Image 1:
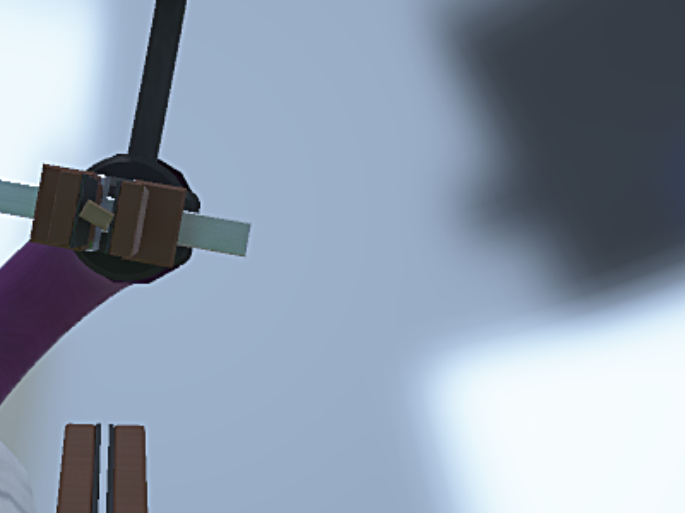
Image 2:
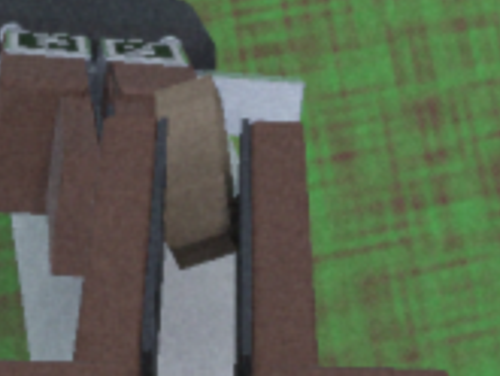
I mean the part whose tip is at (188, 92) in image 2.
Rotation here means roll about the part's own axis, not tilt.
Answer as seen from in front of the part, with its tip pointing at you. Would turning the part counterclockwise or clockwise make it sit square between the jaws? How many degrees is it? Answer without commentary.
counterclockwise, 20 deg
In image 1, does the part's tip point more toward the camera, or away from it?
toward
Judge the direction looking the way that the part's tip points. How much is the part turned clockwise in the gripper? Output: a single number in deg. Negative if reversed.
-20
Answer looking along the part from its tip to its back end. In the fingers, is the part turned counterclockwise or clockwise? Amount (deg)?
clockwise, 20 deg
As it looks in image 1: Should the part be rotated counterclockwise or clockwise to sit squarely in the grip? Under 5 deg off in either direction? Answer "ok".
counterclockwise
